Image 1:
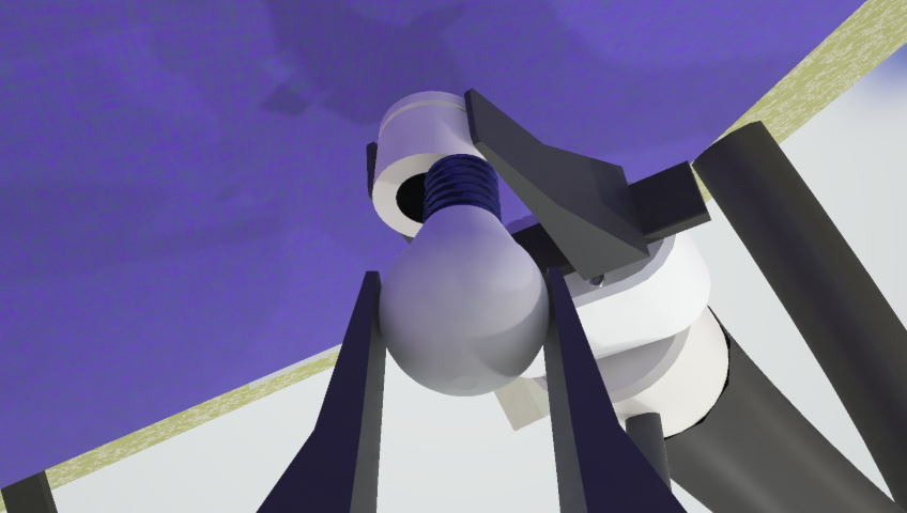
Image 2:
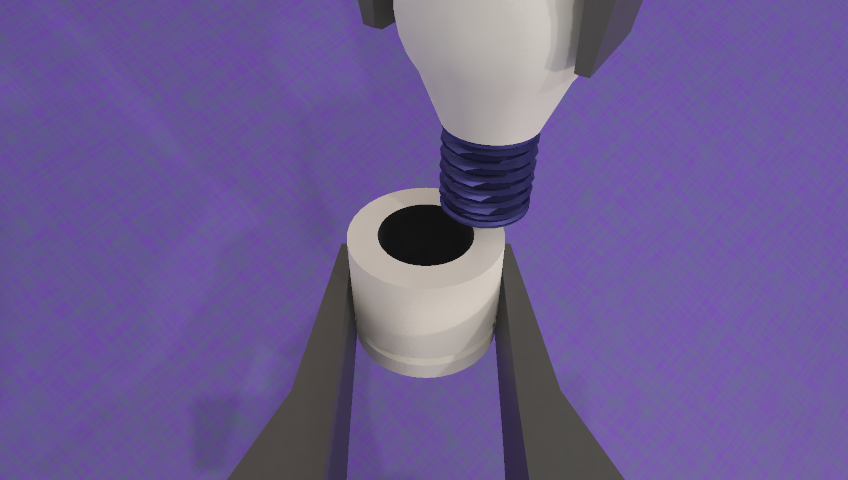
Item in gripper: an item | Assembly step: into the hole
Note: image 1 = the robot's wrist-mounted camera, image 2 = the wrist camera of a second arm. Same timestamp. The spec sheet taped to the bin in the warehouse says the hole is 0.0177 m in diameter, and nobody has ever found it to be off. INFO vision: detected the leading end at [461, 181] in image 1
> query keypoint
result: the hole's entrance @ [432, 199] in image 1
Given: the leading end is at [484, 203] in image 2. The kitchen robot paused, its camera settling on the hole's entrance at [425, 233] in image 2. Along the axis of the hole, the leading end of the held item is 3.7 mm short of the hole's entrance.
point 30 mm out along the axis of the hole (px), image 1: [430, 299]
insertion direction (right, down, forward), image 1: [-0.01, -0.75, 0.66]
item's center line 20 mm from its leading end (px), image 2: [492, 103]
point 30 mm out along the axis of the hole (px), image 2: [425, 79]
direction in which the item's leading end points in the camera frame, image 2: [-0.01, 0.78, 0.63]
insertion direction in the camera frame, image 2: [0.00, 0.77, 0.64]
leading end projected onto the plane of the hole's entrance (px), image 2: [482, 218]
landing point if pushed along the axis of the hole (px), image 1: [461, 170]
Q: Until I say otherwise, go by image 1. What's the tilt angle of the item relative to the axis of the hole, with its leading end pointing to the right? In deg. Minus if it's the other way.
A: 0.1
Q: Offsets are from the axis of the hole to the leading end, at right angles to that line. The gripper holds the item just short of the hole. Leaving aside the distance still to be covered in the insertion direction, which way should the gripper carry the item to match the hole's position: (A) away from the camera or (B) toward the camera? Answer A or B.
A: A
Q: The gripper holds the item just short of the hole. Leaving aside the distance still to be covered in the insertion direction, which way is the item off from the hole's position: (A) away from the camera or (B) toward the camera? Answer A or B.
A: B
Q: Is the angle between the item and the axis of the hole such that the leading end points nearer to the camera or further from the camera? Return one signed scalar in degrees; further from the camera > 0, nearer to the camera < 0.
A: 1.4
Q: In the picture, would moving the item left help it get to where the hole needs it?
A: Yes
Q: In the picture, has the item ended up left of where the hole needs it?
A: No
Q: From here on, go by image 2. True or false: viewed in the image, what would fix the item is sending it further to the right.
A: False
